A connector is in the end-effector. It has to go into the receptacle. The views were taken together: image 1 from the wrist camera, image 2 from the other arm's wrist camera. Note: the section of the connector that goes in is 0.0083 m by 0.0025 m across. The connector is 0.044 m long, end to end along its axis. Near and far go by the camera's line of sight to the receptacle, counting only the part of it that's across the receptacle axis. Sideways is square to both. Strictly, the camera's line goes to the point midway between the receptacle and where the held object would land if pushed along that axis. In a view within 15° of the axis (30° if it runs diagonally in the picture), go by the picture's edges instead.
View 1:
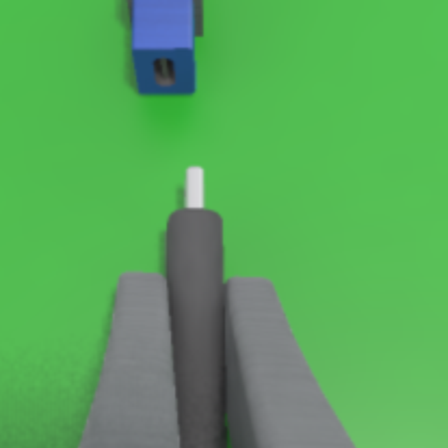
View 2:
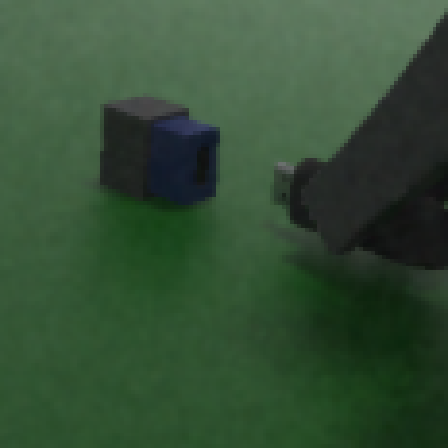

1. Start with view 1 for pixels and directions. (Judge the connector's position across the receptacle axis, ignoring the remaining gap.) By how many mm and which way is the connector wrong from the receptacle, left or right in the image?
4.2 mm right
